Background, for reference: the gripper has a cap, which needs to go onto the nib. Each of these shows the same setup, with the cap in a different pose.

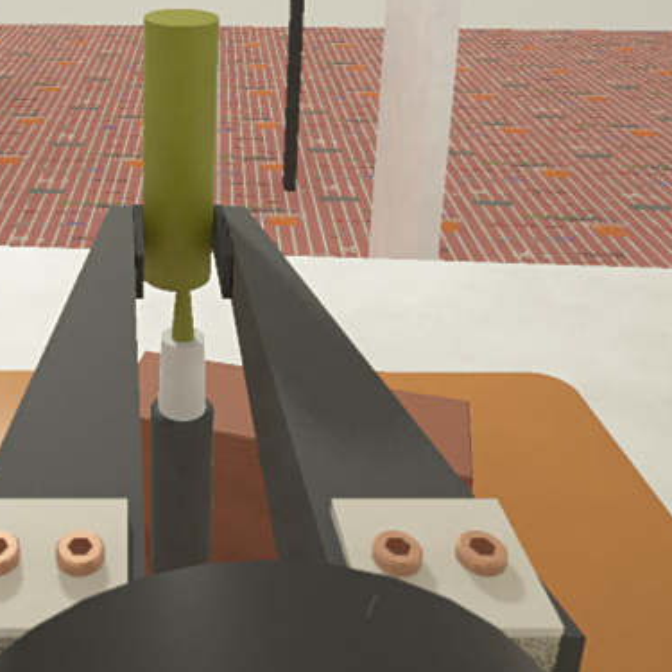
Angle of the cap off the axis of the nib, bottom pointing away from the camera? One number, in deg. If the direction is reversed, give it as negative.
+2.1

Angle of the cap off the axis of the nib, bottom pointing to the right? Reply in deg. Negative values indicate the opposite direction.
-0.7

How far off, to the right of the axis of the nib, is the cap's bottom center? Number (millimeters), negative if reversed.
-1

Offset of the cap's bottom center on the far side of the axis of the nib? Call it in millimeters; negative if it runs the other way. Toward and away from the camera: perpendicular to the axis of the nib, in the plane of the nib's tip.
0

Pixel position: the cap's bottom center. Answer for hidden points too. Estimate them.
(176, 275)

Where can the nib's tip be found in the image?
(183, 287)

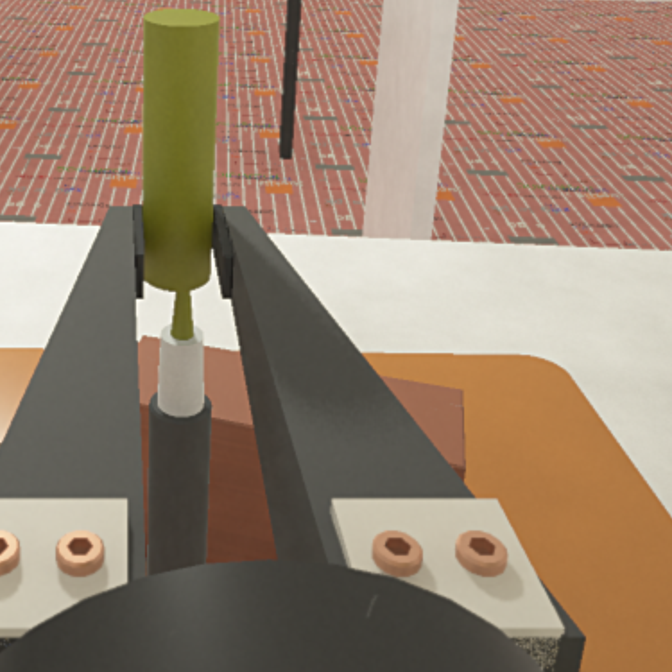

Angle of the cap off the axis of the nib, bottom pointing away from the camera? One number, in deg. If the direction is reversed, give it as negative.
0.0

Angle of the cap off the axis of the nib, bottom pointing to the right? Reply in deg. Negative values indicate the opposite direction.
0.0

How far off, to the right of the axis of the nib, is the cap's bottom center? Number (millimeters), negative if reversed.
-1

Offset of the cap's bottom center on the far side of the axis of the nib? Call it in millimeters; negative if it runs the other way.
-1

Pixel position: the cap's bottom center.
(176, 275)

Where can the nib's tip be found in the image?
(183, 286)
